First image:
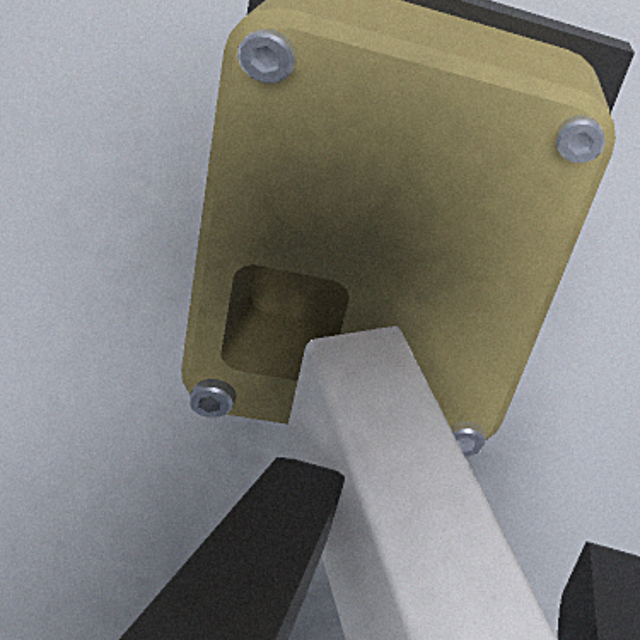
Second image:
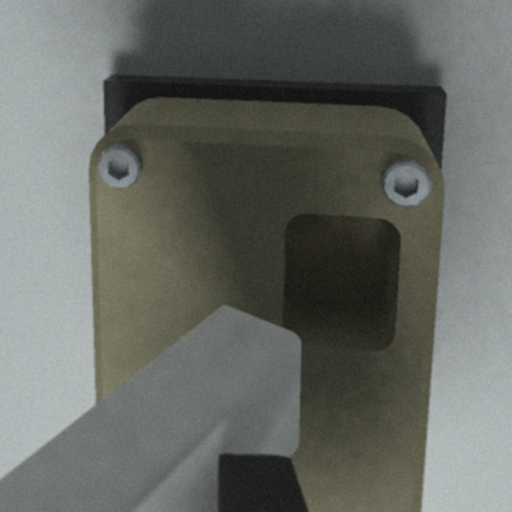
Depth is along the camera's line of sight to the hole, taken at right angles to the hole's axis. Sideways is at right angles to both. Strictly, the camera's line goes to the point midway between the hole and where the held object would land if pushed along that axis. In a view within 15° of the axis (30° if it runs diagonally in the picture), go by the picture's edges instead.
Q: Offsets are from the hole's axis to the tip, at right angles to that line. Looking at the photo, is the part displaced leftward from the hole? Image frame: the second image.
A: Yes

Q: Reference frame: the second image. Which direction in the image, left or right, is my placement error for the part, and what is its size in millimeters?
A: Left, 9.9 mm

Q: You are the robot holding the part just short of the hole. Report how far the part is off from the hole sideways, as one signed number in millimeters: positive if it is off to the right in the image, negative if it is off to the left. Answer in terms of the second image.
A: -9.9 mm

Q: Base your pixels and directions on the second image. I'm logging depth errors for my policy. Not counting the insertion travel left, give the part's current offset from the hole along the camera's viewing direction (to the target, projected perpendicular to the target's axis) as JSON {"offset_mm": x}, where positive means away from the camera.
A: {"offset_mm": 6.0}

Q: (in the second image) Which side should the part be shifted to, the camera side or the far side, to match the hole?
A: The camera side, 6.0 mm.

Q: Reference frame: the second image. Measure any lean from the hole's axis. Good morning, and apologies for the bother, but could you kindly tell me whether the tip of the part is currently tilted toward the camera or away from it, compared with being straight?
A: Toward

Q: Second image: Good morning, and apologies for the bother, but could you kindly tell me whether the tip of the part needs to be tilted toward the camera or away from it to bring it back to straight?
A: Away

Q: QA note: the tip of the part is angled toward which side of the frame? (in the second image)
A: Right

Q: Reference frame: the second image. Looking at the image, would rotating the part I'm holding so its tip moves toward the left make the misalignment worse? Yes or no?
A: No

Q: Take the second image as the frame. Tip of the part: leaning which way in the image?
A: Right
